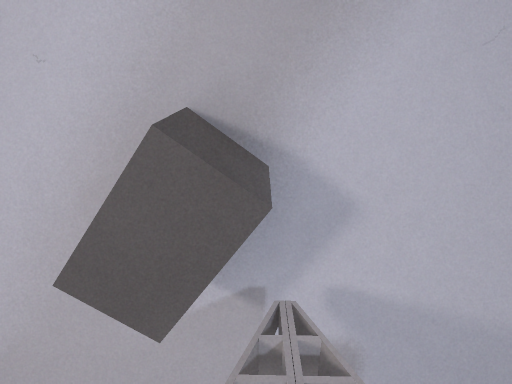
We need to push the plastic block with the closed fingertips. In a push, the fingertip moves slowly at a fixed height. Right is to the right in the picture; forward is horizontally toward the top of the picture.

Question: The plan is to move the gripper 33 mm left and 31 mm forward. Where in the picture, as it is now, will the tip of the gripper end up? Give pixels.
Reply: [188, 238]

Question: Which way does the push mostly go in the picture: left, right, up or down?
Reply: left

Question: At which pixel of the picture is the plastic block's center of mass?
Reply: [174, 218]

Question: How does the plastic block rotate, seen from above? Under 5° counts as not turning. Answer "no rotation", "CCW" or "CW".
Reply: no rotation
